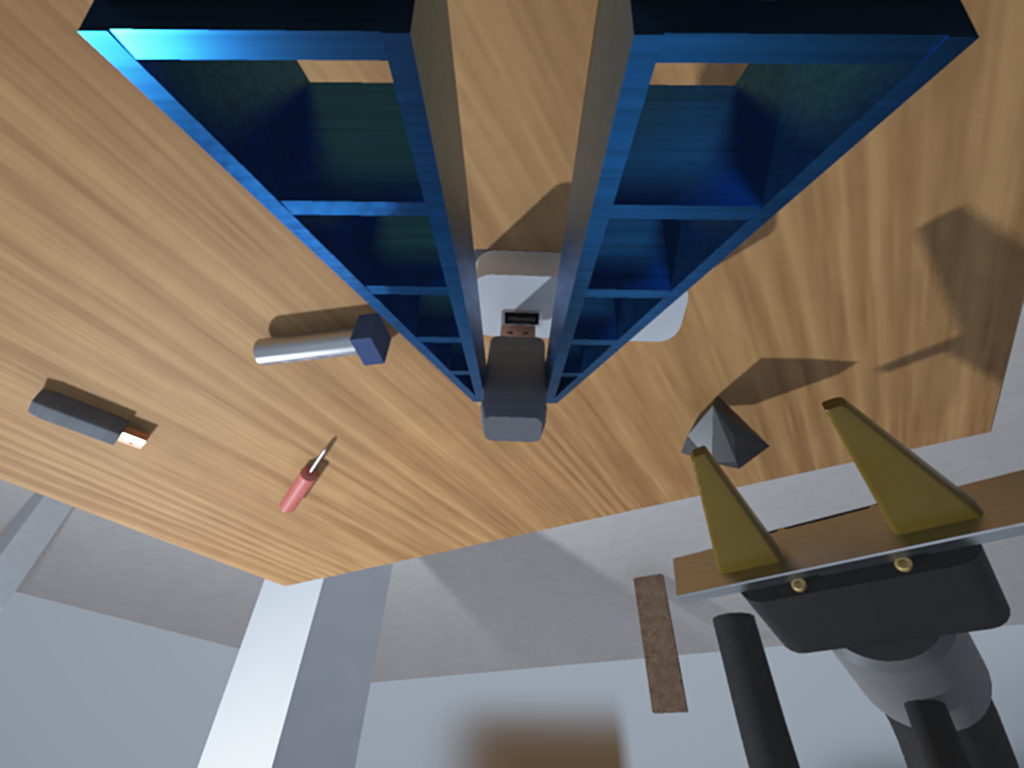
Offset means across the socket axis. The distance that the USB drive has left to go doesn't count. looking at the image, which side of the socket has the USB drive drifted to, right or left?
left

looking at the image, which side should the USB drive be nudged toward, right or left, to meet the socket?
right

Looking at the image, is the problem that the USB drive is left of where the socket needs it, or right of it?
It's left of it.

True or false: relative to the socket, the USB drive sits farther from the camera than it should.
True

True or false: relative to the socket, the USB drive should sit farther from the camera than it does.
False
